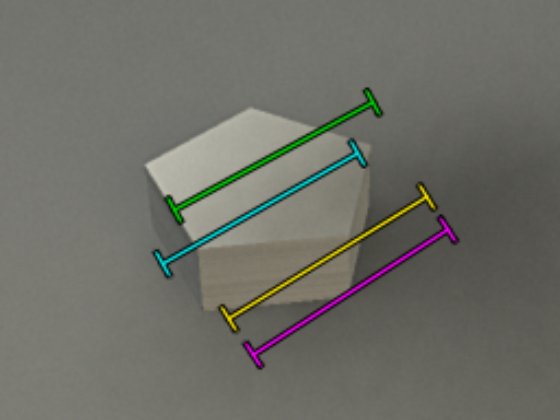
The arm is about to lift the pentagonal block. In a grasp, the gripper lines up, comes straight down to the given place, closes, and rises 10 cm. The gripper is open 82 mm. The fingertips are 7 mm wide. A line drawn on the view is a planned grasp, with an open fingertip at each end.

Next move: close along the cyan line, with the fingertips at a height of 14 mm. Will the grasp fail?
No.
